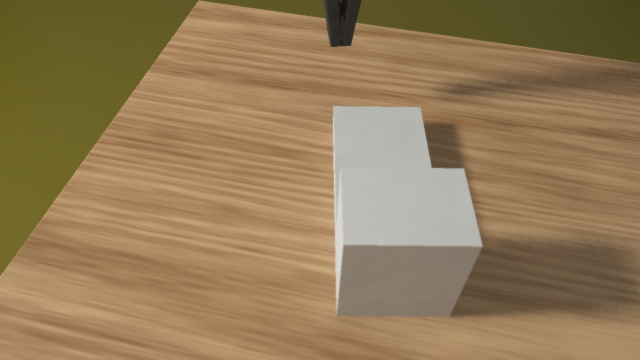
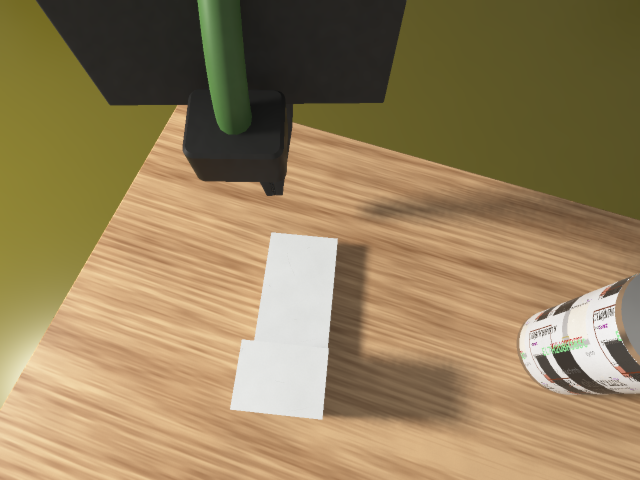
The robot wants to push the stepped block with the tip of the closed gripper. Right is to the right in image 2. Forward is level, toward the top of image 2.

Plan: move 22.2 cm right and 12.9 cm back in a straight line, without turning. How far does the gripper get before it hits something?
About 21.1 cm
